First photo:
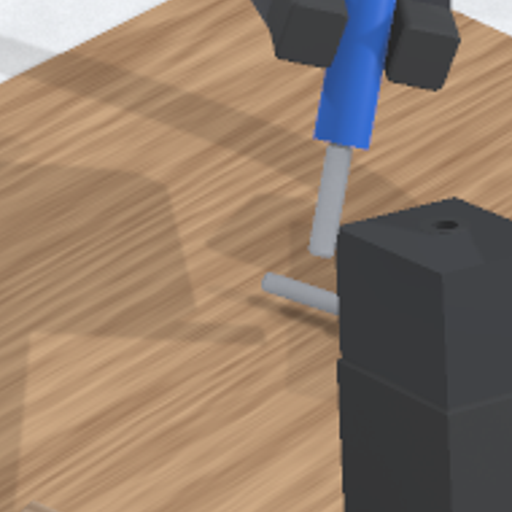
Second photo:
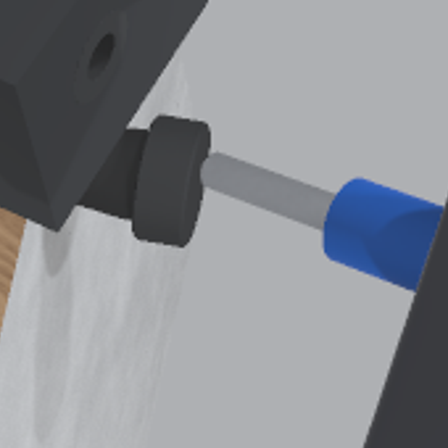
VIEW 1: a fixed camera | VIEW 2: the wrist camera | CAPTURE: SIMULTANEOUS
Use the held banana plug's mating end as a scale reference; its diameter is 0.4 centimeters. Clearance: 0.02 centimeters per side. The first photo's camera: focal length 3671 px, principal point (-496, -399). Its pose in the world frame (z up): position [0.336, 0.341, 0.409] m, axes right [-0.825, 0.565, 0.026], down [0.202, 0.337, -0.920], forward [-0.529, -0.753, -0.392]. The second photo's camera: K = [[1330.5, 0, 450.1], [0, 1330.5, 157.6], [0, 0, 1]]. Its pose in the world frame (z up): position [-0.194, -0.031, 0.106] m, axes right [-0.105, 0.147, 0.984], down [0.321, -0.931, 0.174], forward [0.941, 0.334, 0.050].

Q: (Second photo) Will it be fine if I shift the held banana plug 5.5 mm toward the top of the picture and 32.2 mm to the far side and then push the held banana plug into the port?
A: Not yet. That move goes the wrong way. Swing the held banana plug's rear end 3.3° toward the bottom of the picture and 21.3° to the far side, pivoting on its leading end. Move the held banana plug 5.5 mm toward the top of the picture and 32.2 mm to the near side. Then push it straight in.
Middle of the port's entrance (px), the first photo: (445, 225)
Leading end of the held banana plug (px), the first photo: (320, 256)
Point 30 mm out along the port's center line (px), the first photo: (437, 49)
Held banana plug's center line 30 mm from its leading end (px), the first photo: (354, 69)
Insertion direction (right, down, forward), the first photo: [0.08, 0.98, 0.16]
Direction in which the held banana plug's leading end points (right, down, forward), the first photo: [-0.20, 0.98, -0.09]
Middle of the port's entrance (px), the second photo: (100, 56)
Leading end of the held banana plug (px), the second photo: (208, 168)
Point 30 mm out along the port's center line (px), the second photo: (432, 200)
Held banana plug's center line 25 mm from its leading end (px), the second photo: (406, 241)
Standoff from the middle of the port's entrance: 4.1 mm
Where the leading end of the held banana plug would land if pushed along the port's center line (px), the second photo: (174, 153)
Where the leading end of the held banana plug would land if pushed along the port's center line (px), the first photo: (321, 281)

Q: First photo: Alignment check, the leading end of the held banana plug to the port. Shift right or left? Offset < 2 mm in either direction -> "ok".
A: Right

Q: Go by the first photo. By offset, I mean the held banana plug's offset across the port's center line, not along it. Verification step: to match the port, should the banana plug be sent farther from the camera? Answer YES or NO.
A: YES

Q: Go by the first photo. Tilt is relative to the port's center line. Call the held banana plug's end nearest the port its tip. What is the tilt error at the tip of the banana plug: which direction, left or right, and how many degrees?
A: Left, 12.7°

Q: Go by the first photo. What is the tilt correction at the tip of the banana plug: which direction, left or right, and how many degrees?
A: Right, 12.7°
